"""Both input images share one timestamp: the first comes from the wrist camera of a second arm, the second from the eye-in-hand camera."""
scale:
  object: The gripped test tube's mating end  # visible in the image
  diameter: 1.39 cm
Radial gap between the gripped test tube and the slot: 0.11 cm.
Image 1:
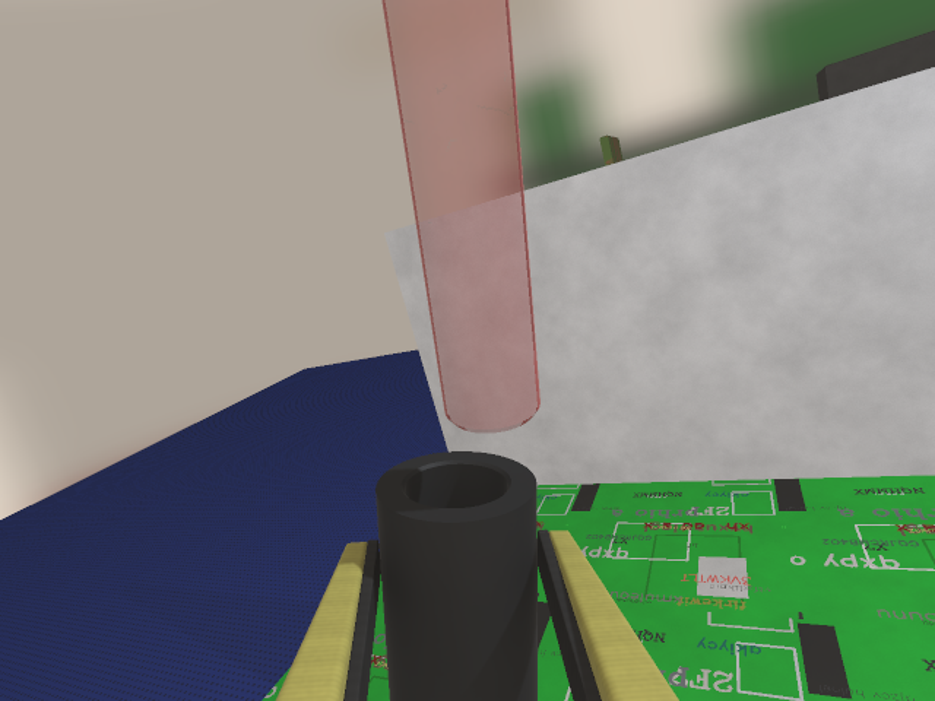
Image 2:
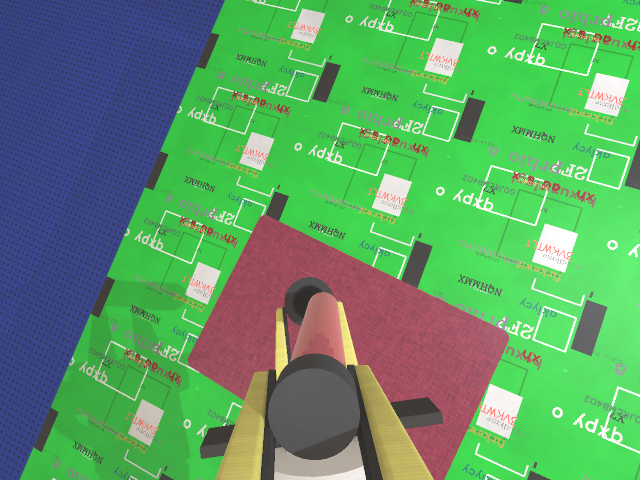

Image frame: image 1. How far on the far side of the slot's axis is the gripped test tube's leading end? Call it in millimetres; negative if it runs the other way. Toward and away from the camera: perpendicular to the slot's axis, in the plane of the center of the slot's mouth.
-3
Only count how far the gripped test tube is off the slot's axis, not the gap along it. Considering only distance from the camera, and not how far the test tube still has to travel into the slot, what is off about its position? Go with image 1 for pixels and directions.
It is too close to the camera
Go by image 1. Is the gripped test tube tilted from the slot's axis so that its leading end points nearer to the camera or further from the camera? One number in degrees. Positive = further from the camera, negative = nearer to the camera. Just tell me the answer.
10.2
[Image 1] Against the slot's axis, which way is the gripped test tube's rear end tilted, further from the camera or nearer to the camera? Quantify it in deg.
Nearer, 10.2 degrees
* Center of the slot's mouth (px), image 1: x=456, y=481
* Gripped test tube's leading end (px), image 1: x=492, y=410
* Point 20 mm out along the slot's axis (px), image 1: x=451, y=355
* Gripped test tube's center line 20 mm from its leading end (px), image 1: x=477, y=277
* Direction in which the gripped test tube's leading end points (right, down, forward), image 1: [0.12, 0.92, 0.36]
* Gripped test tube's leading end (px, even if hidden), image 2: x=322, y=306
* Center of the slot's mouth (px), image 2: x=309, y=302
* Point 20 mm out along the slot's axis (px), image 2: x=310, y=301
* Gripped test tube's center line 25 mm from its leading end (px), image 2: x=321, y=318
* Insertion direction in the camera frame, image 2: [-0.05, 0.18, 0.98]
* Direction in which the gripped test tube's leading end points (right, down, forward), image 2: [0.04, -0.01, 1.00]
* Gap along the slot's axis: 12 mm
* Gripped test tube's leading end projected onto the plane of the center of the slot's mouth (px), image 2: x=321, y=306
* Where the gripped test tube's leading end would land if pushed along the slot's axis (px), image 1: x=494, y=488
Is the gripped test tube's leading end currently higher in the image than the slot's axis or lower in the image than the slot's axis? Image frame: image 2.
Lower
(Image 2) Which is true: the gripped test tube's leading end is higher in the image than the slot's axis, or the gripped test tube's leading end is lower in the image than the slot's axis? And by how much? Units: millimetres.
Lower, 2 mm
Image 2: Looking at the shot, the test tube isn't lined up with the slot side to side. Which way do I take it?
Left
